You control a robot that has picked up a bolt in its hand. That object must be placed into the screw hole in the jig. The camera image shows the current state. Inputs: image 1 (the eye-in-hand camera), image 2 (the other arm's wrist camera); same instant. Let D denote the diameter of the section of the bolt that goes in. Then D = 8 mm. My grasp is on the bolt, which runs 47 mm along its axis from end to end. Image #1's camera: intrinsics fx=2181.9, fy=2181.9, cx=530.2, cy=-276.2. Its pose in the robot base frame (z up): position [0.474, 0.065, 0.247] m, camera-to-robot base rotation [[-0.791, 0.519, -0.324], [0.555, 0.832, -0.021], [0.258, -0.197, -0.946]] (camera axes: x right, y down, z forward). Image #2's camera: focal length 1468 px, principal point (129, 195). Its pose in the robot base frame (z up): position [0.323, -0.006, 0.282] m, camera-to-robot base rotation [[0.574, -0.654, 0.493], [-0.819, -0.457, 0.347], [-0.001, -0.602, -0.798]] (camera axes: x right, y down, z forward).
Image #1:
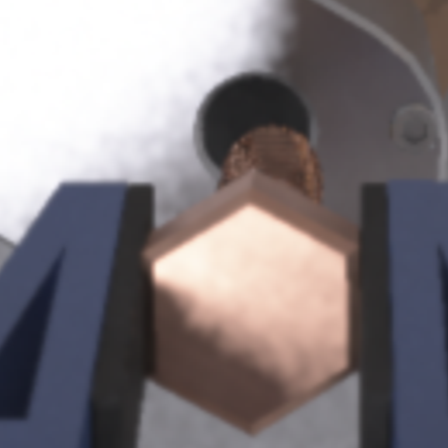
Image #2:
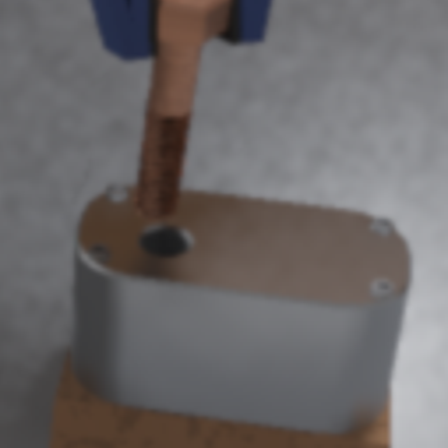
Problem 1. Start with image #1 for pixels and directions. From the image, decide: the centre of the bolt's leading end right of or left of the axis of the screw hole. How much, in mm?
1.7 mm right

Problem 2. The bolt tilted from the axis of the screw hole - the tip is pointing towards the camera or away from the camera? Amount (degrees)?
7° away

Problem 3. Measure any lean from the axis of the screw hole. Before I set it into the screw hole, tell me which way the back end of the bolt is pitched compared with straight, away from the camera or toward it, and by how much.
Toward the camera by 7°

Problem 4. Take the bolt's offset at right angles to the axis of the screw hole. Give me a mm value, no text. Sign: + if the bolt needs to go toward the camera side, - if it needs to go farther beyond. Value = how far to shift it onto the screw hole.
1.6

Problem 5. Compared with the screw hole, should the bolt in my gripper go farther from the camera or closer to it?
It should go closer to the camera.
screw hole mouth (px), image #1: (255, 132)
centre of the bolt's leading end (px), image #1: (272, 176)
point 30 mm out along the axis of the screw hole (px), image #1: (239, 253)
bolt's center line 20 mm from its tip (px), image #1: (265, 225)
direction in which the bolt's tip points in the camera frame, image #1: [-0.09, 0.03, 1.00]
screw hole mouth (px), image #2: (165, 240)
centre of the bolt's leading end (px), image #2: (155, 207)
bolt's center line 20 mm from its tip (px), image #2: (168, 118)
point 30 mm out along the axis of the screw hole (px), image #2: (176, 96)
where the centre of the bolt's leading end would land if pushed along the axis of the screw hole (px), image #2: (153, 237)
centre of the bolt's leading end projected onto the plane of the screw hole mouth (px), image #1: (274, 152)

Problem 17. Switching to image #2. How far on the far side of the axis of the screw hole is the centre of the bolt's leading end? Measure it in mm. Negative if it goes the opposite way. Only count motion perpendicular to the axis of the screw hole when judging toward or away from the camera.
+0.9

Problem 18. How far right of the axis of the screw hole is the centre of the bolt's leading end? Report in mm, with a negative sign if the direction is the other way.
-2.2
